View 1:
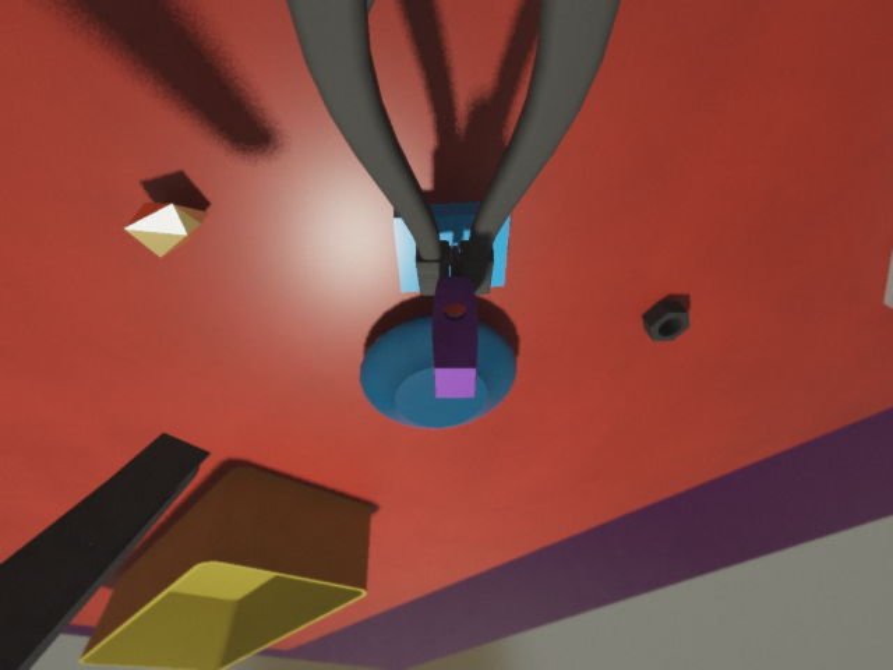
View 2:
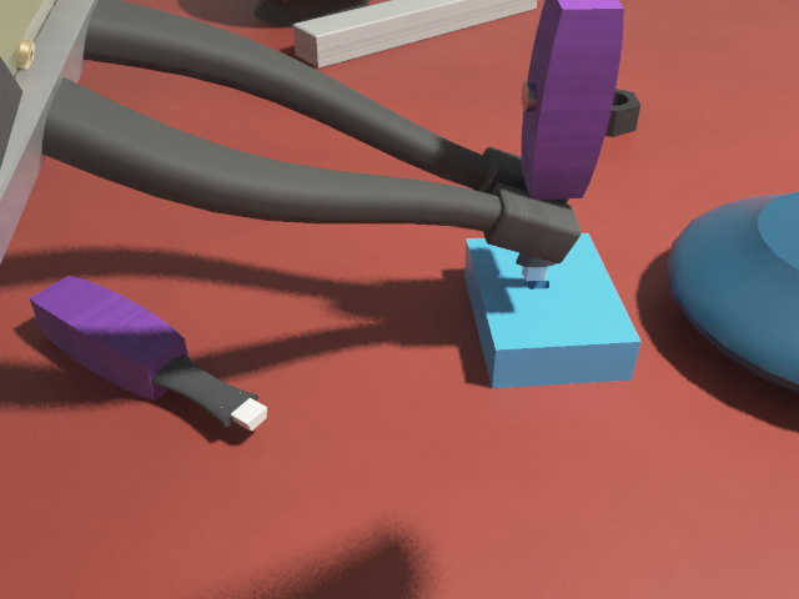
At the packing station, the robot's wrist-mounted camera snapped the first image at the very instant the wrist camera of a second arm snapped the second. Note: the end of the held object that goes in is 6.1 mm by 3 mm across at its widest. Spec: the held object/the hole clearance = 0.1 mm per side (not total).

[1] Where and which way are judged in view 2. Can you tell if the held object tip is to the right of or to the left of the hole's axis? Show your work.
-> Tip at [534, 276], hole at [537, 285]
Gap along the axis ≈ 2.7 mm
Pushed straight in, it lands at [533, 285]
Its miss has a component of 4.3 px to the left
Scale that way ≈ 4.05 px/mm
Offset = 4.3 / 4.05 = 1.1 mm
Final answer: left

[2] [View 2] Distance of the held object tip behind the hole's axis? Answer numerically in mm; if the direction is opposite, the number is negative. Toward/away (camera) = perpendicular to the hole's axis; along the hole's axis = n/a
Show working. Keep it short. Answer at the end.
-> View 2: tip at [534, 276], hole at [537, 285]
View 1: tip at [454, 250], hole at [454, 250]
Let g be the gap along the axis, d the offset away from view 2's camera, and s the offset to the right in view 2
s ≈ -1.1 mm
In view 2 it looks 1.9 mm out along the axis: 0.81 g + 0.59 d = 1.9
In view 1 it looks 0.1 mm across the axis (right is positive): 0.89 d - 0.45 s = 0.1
Solving: g = 2.7 mm, d = -0.4 mm
Final answer: -0.4

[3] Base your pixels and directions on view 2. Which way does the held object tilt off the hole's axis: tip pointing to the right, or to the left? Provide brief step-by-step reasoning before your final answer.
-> Tip at [534, 276]
50 mm back along its center line: [568, 95]
If it were straight, that would be at [558, 84]
The difference has a component of 10.5 px to the right
At about 4.9 px/mm, that's 10.5 / 4.9 = 2.1 mm
Its rear end leans asin(2.1 / 50) = 2° that way, so its tip points to the left
Final answer: left

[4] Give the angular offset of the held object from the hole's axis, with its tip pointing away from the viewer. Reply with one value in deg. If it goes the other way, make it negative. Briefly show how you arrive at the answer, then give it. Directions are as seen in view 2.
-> If it were straight, the held object would be seen about 54° from end-on
It's seen about 49° from end-on
Its rear end leans 54 - 49 = 5° toward the viewer, so its tip points away from the viewer
Final answer: 5

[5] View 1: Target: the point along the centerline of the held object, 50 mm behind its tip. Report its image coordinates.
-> [455, 332]

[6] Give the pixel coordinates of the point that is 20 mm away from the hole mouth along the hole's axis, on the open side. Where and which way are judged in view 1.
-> [459, 276]

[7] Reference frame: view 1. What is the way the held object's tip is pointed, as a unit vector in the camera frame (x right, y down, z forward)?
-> [0.01, -0.66, 0.75]

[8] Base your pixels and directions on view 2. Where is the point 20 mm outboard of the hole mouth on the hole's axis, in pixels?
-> [546, 217]

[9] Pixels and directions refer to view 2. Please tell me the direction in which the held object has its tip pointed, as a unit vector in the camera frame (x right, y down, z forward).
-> [-0.02, 0.72, 0.69]

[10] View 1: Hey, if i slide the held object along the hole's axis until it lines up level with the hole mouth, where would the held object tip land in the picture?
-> [453, 247]
